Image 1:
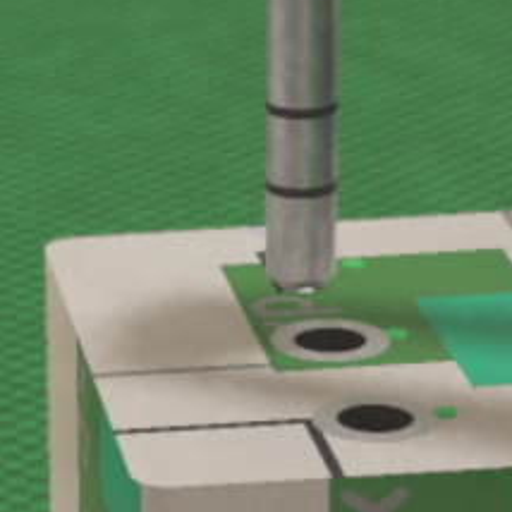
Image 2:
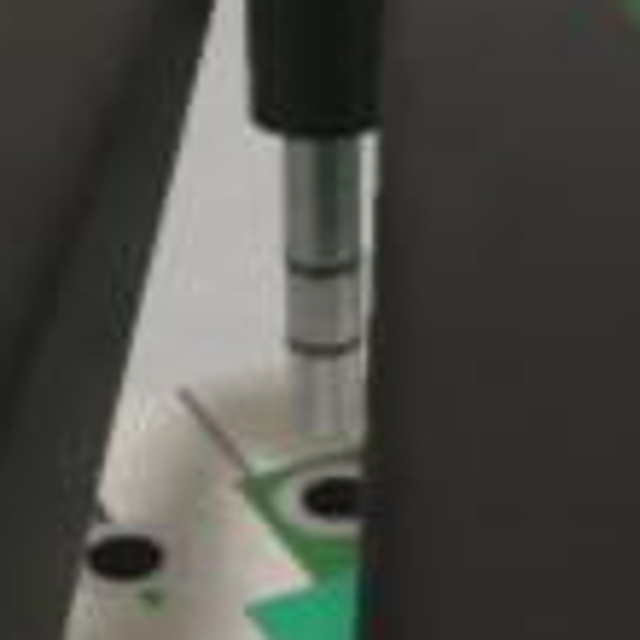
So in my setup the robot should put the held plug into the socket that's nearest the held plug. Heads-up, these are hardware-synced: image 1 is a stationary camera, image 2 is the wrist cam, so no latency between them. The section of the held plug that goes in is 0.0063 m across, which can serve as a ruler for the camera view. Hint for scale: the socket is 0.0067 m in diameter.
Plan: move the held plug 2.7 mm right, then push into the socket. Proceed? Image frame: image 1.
Yes. It's already straight, so go ahead.
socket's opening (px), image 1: (330, 340)
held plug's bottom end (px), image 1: (300, 280)
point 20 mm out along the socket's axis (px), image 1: (332, 134)
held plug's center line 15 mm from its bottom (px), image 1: (301, 125)
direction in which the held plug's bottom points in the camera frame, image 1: [0.06, 0.94, 0.35]
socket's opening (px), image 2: (339, 499)
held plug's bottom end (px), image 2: (326, 426)
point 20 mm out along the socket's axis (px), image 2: (334, 301)
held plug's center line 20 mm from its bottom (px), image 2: (322, 222)
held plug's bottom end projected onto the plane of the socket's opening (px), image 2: (327, 482)
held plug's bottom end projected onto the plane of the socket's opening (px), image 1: (300, 341)
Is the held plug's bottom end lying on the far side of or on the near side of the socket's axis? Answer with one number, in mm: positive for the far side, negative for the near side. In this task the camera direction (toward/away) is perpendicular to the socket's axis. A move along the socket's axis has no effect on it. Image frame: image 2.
2.6
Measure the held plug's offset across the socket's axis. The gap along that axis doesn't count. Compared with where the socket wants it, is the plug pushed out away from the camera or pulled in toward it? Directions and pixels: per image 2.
Pushed out
